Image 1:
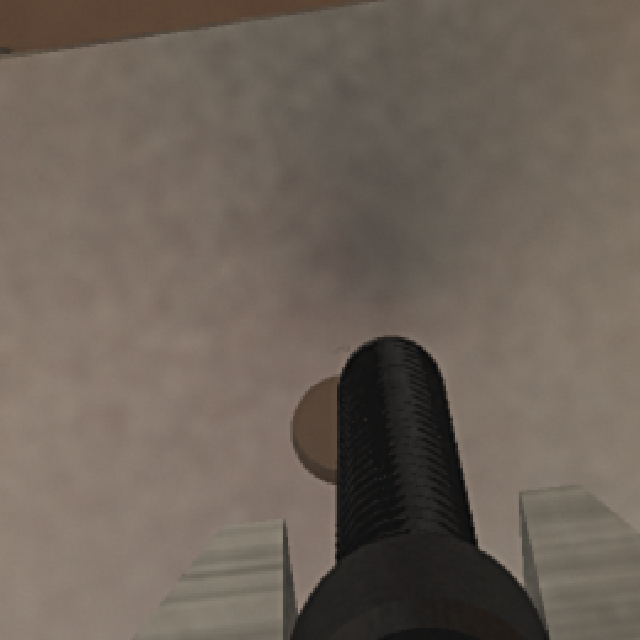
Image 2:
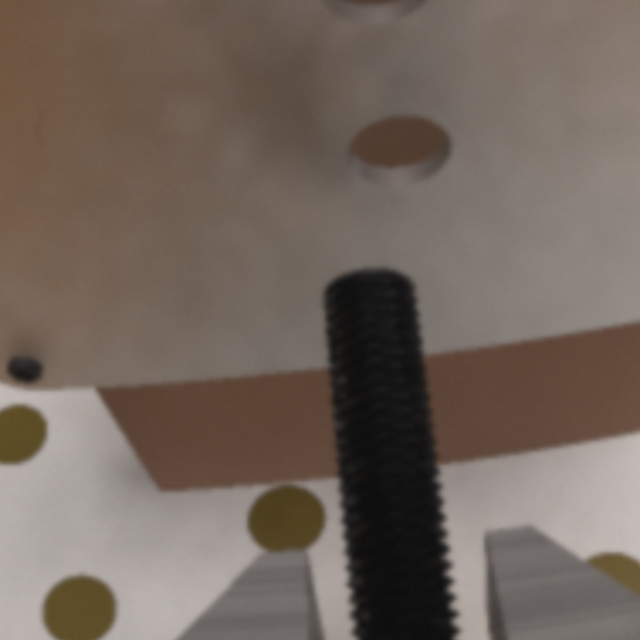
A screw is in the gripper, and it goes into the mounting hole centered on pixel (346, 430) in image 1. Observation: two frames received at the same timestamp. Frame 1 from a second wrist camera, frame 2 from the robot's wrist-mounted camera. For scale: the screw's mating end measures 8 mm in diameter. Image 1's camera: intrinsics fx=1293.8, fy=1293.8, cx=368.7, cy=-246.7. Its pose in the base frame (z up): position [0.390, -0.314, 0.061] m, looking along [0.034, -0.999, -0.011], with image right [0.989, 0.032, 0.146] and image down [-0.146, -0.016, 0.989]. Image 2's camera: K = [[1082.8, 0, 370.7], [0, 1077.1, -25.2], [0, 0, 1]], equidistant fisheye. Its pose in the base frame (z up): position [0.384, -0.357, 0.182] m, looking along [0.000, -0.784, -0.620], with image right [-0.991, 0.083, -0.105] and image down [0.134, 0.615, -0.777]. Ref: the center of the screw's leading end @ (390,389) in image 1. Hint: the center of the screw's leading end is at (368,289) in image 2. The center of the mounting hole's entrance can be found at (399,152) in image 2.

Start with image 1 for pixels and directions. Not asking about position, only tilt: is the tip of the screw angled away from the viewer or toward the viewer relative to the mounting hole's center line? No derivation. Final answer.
away

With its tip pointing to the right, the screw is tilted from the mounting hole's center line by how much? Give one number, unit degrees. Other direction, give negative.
0

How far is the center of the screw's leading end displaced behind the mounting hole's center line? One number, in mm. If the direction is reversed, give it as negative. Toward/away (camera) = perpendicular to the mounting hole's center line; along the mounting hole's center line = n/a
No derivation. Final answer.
-7.2

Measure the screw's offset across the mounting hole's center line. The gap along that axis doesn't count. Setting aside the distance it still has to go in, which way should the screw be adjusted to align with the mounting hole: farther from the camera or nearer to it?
Farther

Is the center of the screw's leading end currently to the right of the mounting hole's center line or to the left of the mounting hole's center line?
right
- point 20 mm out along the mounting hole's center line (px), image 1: (351,587)
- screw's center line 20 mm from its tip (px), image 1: (403,521)
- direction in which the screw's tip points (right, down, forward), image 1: [-0.02, 0.11, 0.99]
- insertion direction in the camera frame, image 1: [-0.03, 0.02, 1.00]
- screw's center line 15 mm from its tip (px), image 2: (386,453)
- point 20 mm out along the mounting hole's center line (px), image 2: (427,351)
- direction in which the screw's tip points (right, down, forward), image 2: [-0.09, -0.68, 0.72]
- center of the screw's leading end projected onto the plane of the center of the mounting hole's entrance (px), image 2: (360,209)
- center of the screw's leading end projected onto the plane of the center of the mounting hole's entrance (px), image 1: (385,336)

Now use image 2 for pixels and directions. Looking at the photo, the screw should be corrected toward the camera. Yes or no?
Yes

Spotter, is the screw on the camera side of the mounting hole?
No

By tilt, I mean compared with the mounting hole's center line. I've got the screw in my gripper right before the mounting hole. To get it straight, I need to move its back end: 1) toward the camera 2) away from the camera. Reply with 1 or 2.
1

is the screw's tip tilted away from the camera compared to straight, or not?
no

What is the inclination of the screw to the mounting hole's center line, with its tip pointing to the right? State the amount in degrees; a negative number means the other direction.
0

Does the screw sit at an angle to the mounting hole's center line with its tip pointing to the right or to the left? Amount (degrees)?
0°
